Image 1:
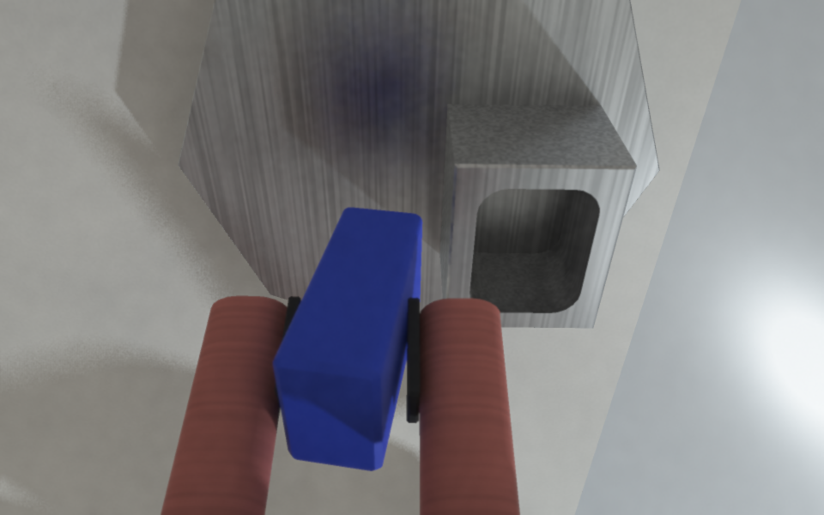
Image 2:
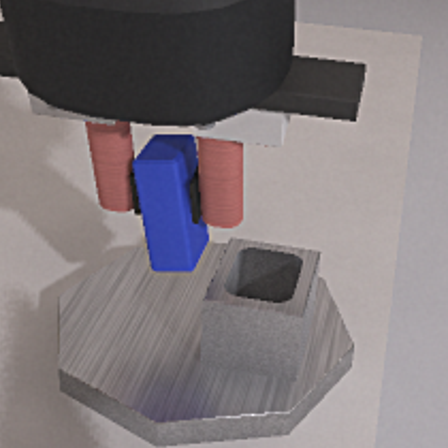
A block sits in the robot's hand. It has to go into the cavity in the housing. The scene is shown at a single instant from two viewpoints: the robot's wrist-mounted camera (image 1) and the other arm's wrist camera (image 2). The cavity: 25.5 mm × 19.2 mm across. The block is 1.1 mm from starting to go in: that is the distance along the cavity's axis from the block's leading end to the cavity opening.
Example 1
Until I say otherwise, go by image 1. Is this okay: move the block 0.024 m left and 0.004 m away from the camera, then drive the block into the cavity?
No. That move goes the wrong way. Tilt the block's back end 9° right and 2° away from the camera, pivoting on its tip. Shift the block 0.024 m right and 0.004 m away from the camera. Then push it straight in.
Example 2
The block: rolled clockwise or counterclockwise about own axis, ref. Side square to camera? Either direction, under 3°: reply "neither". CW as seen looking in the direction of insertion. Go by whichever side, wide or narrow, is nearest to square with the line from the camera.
Counterclockwise
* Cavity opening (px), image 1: (531, 255)
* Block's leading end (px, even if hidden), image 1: (383, 256)
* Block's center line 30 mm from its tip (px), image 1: (336, 398)
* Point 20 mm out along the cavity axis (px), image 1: (553, 343)
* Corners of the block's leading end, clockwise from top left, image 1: (349, 208), (417, 215), (415, 300), (353, 292)
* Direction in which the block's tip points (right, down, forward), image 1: [0.16, -0.59, 0.79]
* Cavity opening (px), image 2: (264, 273)
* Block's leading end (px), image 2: (181, 256)
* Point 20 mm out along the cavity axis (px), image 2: (269, 211)
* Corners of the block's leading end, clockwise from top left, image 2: (171, 241), (207, 241), (191, 272), (154, 271)
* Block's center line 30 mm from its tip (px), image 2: (165, 159)
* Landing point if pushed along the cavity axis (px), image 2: (181, 259)
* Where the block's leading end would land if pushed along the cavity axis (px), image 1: (384, 252)
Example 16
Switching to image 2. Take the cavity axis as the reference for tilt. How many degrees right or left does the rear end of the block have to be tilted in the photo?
9° right.
